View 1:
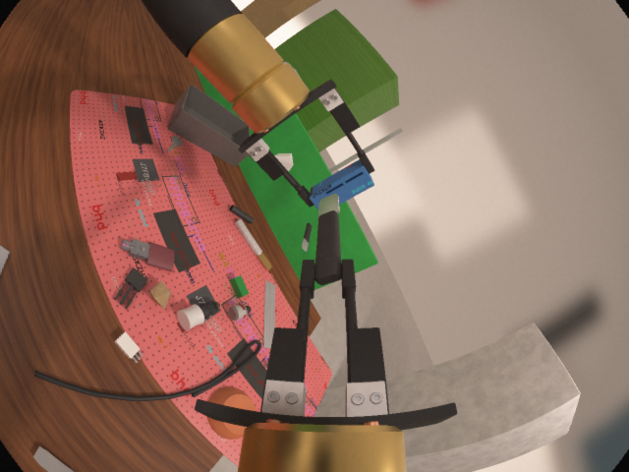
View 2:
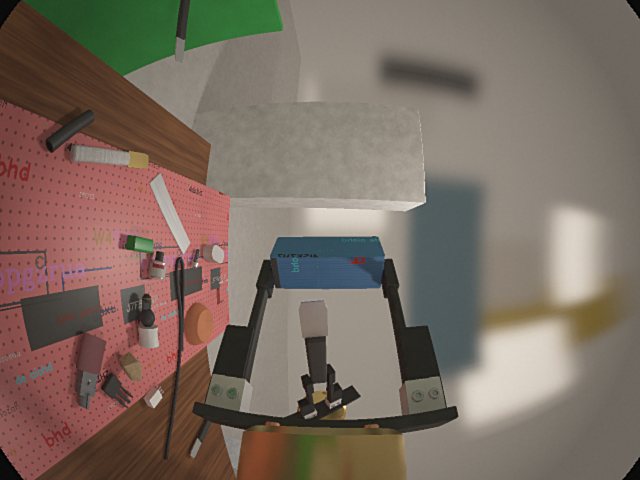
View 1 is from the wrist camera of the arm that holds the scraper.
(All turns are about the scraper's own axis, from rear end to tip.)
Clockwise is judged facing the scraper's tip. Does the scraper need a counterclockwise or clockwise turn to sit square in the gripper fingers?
Counterclockwise

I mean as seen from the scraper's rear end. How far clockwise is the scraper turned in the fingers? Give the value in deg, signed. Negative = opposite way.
-23

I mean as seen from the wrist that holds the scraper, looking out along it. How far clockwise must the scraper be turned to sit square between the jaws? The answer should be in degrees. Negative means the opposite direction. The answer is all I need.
+23

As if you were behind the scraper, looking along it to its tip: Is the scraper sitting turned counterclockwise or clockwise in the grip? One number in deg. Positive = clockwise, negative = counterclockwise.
-23
